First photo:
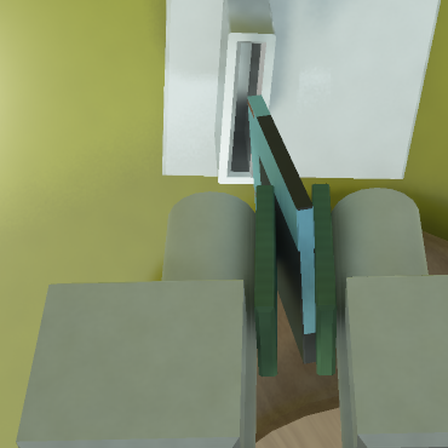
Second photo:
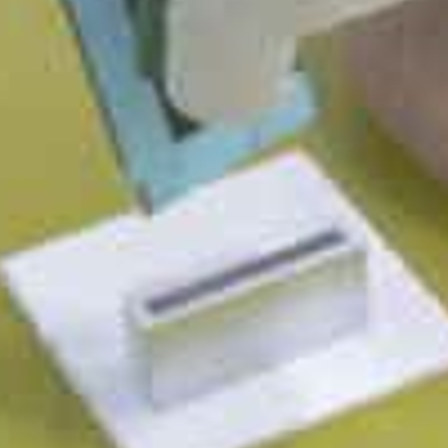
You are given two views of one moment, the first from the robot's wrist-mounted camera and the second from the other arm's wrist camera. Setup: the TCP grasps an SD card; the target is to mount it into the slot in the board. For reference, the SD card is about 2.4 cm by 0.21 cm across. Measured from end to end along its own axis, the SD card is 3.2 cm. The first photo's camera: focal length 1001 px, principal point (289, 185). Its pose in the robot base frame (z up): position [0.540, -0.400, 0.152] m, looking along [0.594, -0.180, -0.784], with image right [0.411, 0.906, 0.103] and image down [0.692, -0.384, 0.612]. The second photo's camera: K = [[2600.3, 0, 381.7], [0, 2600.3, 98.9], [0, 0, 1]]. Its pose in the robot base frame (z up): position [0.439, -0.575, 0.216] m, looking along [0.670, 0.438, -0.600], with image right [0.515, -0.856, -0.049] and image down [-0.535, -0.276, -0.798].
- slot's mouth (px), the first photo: (245, 112)
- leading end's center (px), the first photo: (259, 166)
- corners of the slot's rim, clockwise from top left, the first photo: (241, 45), (261, 45), (249, 174), (231, 174)
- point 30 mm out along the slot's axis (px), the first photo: (260, 232)
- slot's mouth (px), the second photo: (243, 267)
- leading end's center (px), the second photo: (227, 164)
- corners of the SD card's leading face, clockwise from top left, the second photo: (137, 213), (306, 110), (316, 117), (146, 221)
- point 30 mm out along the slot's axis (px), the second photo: (222, 62)
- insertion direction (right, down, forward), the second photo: [0.05, 0.80, 0.60]
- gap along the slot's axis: 15.0 mm
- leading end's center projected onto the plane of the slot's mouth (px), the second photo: (238, 263)
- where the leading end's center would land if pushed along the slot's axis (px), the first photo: (251, 111)

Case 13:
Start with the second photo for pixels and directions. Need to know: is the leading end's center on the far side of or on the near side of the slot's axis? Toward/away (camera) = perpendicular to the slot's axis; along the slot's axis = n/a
far side

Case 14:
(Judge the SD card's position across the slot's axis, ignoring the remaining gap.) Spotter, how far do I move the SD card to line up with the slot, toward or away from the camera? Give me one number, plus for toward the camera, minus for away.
+0.8 mm

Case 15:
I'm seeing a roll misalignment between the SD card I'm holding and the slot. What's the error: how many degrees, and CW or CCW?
7° CCW

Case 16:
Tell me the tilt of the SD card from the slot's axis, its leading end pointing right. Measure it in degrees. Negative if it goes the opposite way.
+10

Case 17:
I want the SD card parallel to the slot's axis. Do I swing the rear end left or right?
right

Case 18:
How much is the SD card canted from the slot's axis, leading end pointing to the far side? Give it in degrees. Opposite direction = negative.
-2

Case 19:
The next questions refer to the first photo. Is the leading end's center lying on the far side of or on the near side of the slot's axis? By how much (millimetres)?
0.0 mm
